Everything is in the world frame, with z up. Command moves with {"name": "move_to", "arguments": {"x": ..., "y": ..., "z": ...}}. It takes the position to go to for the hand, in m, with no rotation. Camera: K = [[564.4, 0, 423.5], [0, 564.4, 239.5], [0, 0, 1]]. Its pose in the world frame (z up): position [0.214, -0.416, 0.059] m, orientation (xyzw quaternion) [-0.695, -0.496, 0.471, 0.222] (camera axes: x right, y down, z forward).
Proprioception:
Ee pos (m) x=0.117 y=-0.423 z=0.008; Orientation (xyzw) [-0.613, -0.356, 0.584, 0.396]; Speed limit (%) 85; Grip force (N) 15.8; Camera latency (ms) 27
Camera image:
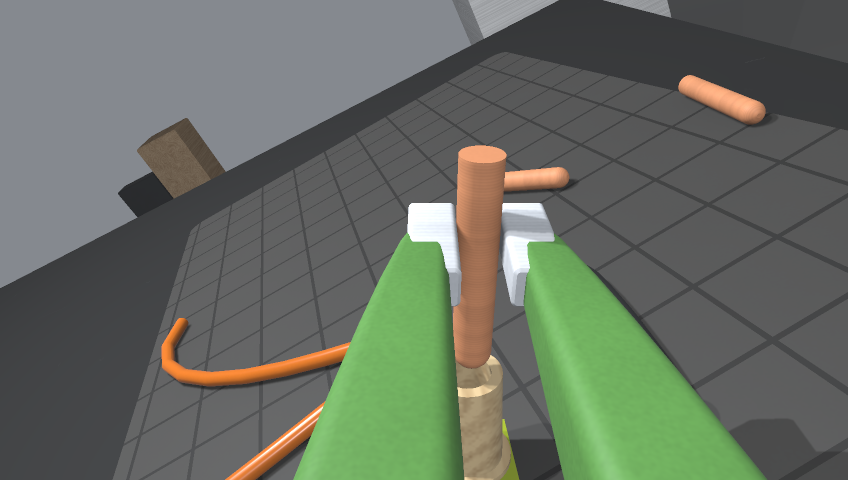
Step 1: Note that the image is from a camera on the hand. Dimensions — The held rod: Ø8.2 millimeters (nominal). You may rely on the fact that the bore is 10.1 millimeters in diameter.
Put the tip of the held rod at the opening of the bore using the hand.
{"name": "move_to", "arguments": {"x": 0.117, "y": -0.425, "z": 0.006}}
